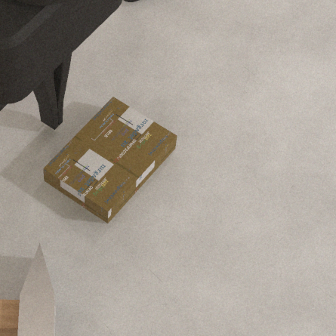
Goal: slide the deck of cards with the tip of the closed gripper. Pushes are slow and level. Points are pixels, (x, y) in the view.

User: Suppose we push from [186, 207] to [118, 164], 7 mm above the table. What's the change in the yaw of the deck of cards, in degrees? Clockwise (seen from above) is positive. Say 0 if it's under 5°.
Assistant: 0
